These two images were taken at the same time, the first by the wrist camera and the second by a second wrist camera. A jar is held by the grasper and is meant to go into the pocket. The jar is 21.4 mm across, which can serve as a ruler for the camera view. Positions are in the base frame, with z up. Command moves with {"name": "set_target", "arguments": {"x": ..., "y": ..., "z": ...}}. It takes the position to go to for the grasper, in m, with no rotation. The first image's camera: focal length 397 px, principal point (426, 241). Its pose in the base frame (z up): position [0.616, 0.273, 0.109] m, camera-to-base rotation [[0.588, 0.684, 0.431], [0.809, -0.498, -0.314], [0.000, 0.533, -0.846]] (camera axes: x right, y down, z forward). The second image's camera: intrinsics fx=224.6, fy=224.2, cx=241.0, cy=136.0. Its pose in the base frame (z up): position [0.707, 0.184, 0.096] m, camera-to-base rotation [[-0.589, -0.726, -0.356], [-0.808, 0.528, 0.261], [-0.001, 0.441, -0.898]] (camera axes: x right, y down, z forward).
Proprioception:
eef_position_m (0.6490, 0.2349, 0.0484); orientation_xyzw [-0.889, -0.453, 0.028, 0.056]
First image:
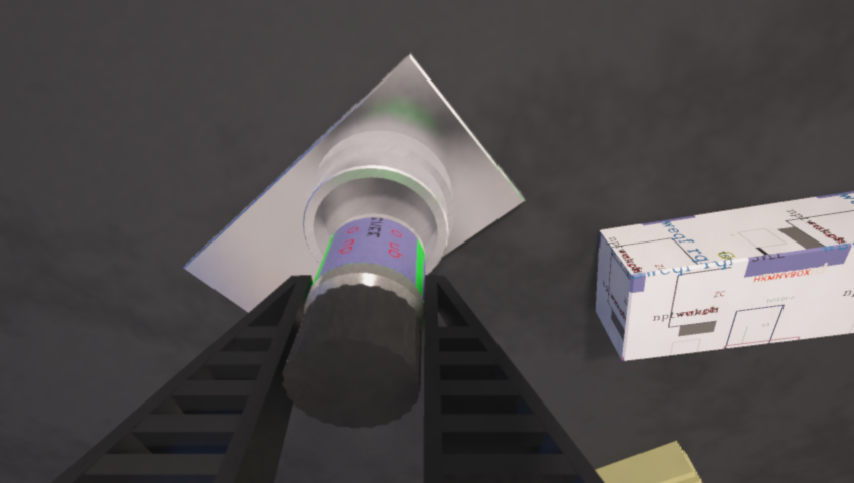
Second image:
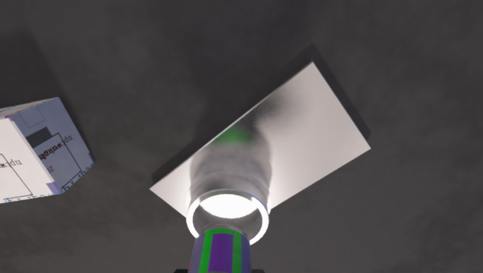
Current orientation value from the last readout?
[-0.889, -0.453, 0.028, 0.056]

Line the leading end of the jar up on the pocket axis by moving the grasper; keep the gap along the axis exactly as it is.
{"name": "set_target", "arguments": {"x": 0.6488, "y": 0.2334, "z": 0.0484}}

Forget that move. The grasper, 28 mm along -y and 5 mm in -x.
{"name": "set_target", "arguments": {"x": 0.6440, "y": 0.2069, "z": 0.0484}}
